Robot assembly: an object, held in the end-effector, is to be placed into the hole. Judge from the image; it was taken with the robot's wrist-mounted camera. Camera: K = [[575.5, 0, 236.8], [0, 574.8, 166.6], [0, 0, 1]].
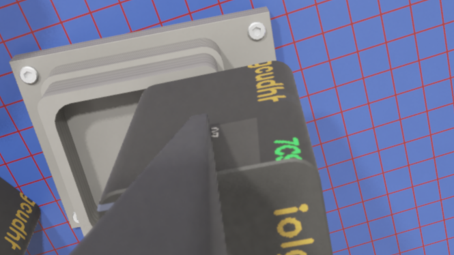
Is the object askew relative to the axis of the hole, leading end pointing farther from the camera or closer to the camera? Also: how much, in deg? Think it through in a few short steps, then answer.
Leading end at [228, 142]
50 mm back along its center line: [226, 228]
If it were straight, that would be at [242, 226]
The difference has a component of 2.2 px farther from the camera
At about 3.3 px/mm, that's 2.2 / 3.3 = 0.7 mm
Its tail end leans asin(0.7 / 50) = 1° that way, so its leading end points closer to the camera
=> Closer, 1°

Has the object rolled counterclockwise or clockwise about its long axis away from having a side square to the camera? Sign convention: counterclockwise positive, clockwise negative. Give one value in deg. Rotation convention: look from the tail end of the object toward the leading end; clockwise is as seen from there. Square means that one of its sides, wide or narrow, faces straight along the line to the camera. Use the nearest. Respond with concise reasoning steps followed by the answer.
Across its leading end, its midline runs from [158, 155] to [301, 128]
Square to the camera, that would run from [156, 140] to [301, 143]
So it's rolled about 14° counterclockwise
=> 14

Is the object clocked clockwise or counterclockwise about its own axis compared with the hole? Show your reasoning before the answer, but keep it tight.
Across its leading end, its midline runs from [158, 155] to [301, 128]
Matched to the hole, that would run from [158, 153] to [301, 130]
So it's rolled about 2° counterclockwise
=> Counterclockwise

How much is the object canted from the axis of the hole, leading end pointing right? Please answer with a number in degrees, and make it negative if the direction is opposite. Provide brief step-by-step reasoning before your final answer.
Leading end at [228, 142]
50 mm back along its center line: [226, 228]
If it were straight, that would be at [242, 226]
The difference has a component of 15.2 px left
At about 3.93 px/mm, that's 15.2 / 3.93 = 3.9 mm
Its tail end leans asin(3.9 / 50) = 4° that way, so its leading end points right
=> 4

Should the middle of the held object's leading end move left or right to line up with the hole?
Left

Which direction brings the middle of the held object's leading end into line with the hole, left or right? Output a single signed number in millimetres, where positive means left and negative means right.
27.1

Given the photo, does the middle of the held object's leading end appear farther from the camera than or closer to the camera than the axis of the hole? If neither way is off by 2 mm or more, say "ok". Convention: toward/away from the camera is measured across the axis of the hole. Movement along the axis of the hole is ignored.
Closer

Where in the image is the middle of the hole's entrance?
[147, 162]

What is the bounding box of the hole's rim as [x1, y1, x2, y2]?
[48, 76, 235, 237]

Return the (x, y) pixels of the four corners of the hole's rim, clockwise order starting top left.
[48, 107], [207, 76], [235, 211], [95, 237]

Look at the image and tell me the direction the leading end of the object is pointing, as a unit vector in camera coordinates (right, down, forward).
[0.00, -0.48, 0.88]

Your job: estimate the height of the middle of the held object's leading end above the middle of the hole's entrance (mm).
3.0 mm

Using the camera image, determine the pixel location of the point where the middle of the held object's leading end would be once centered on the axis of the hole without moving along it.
[147, 166]
